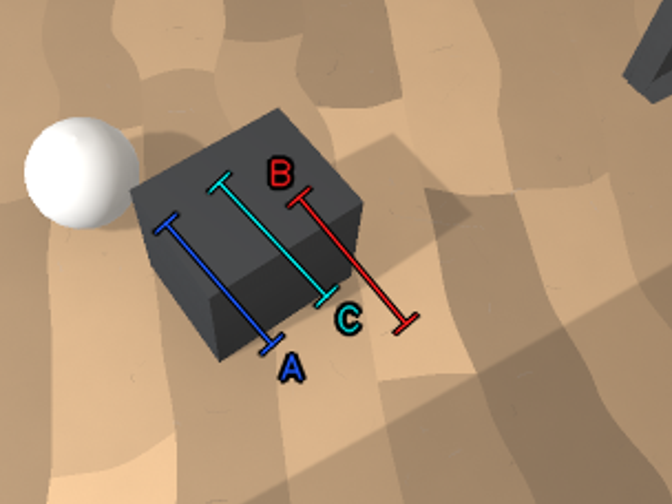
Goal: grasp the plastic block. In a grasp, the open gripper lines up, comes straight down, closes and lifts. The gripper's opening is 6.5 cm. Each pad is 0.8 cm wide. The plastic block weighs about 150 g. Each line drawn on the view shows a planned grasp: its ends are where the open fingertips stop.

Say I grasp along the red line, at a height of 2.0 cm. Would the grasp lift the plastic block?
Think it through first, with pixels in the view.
Open fingertips: [299, 197] and [406, 323]
Way in: a finger hits the plastic block at [306, 137].
Answer: No.
